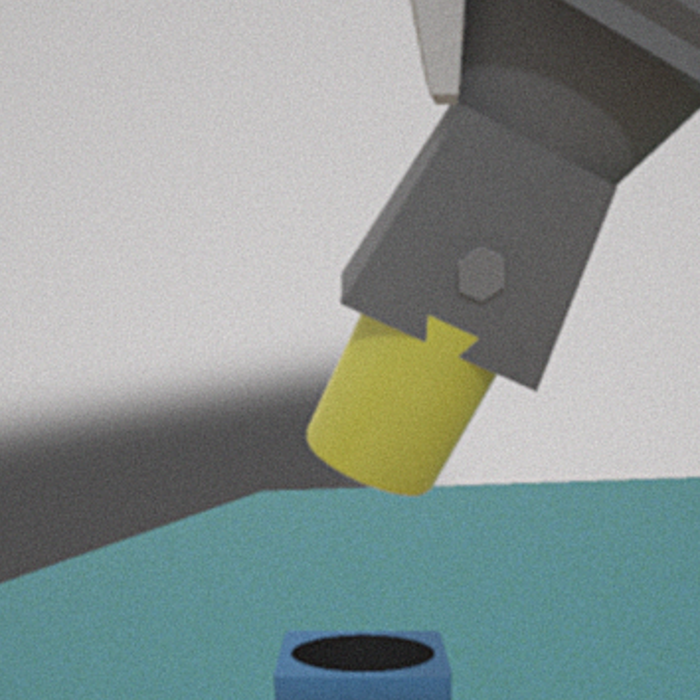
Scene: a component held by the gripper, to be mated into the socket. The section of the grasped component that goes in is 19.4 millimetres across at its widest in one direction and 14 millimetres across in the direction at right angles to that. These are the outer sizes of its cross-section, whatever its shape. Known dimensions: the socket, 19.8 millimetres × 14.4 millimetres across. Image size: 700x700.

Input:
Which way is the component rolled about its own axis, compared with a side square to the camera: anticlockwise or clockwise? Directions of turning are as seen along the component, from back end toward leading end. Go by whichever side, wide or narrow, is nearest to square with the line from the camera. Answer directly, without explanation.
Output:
Anticlockwise

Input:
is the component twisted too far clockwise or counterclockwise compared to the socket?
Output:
counterclockwise

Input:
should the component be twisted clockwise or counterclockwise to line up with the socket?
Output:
clockwise

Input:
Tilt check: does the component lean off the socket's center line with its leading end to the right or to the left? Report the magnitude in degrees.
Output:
24.6° left

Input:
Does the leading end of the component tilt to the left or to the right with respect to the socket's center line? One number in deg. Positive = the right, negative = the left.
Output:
-24.6

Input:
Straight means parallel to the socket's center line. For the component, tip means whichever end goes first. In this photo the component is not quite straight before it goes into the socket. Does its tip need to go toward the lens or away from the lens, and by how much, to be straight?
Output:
Toward the lens, 19.6°

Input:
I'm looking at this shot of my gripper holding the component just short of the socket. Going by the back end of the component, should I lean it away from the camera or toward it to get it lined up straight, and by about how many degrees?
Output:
Away from the camera, 19.6°

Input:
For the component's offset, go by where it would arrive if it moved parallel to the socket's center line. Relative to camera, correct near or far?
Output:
Near

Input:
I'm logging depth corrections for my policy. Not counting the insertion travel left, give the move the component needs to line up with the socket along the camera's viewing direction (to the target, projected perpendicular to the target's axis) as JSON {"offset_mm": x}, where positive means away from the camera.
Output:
{"offset_mm": -8.2}

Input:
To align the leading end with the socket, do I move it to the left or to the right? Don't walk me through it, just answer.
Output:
Left
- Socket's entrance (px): [363, 652]
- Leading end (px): [368, 462]
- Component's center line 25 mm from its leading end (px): [453, 298]
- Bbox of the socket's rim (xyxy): [290, 634, 435, 672]
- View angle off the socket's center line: 68.7°
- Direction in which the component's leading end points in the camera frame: [-0.41, 0.76, 0.50]
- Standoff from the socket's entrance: 24.9 mm
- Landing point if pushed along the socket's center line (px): [368, 631]
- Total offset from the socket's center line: 8.2 mm
